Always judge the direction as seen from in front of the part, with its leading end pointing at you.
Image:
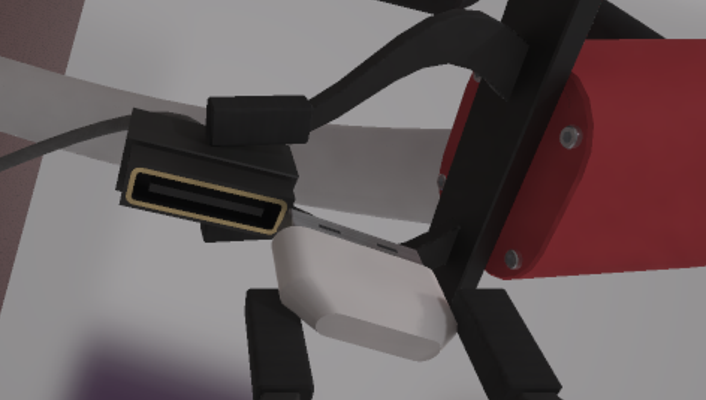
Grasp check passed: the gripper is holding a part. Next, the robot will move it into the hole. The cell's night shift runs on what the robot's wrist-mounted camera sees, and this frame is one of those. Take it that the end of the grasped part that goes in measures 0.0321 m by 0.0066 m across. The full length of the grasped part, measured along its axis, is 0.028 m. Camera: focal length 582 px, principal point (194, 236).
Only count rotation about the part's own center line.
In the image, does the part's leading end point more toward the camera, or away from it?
Away
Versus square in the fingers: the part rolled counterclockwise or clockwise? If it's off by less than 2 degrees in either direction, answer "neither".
Counterclockwise
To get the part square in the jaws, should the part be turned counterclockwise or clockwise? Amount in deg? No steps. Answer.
21.4 degrees clockwise
